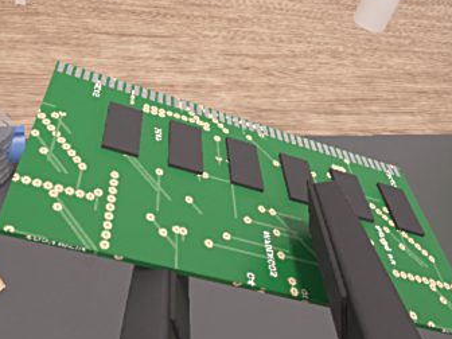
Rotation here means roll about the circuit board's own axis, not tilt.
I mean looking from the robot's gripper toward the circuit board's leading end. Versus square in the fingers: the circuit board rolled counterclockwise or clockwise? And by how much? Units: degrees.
32 degrees clockwise
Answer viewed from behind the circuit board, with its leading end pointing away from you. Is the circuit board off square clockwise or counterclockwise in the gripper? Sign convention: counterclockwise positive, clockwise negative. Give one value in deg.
-32
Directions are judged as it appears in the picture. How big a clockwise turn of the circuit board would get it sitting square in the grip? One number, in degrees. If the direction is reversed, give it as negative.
-32
